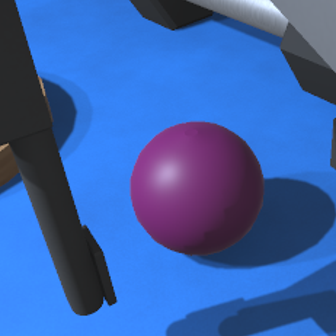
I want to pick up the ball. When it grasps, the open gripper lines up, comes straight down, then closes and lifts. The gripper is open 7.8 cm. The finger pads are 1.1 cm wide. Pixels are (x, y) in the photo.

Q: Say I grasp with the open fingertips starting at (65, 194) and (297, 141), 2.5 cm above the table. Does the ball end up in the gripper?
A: Yes
